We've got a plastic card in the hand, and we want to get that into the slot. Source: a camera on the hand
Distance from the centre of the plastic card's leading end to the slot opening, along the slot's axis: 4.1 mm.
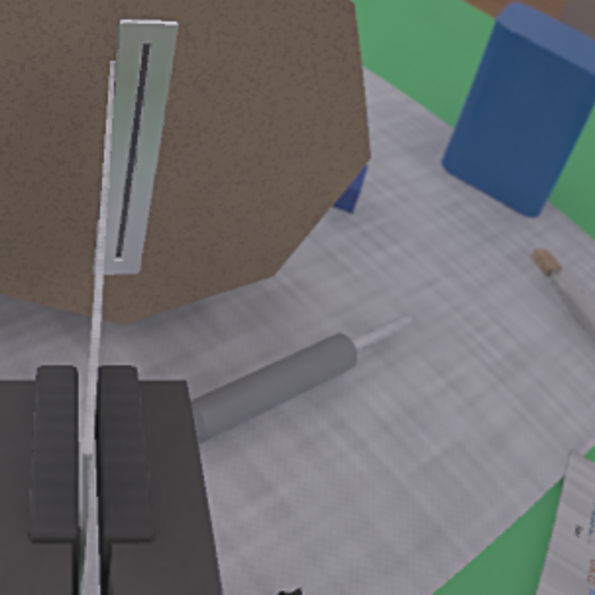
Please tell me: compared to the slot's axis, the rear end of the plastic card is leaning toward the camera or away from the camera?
toward
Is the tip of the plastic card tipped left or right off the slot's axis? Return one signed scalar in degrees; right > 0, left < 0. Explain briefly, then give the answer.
Tip at (106, 178)
50 mm back along its center line: (95, 362)
If it were straight, that would be at (156, 364)
The difference has a component of 58.4 px left
At about 6.35 px/mm, that's 58.4 / 6.35 = 9.2 mm
Its rear end leans asin(9.2 / 50) = 11° that way, so its tip points right
So: 11
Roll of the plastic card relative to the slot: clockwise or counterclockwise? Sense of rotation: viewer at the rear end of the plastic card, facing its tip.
counterclockwise
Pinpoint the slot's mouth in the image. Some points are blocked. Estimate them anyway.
(131, 162)
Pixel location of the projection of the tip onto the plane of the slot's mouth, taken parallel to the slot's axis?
(103, 167)
